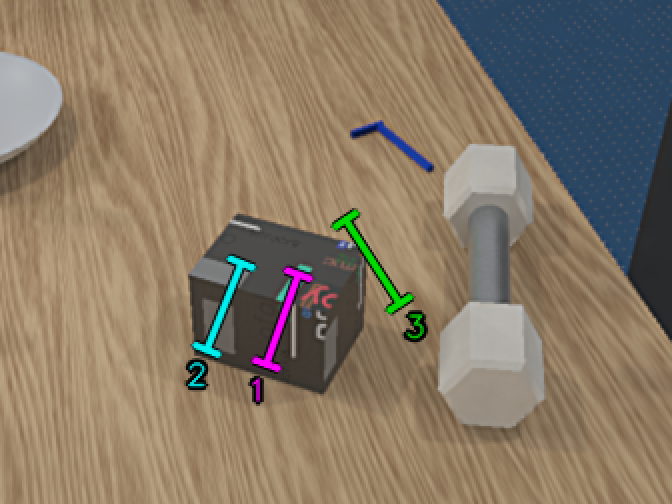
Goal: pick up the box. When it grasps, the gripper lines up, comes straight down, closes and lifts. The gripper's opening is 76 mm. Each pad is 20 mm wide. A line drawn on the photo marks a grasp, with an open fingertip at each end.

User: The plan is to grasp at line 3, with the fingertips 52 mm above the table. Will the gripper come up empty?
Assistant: Yes
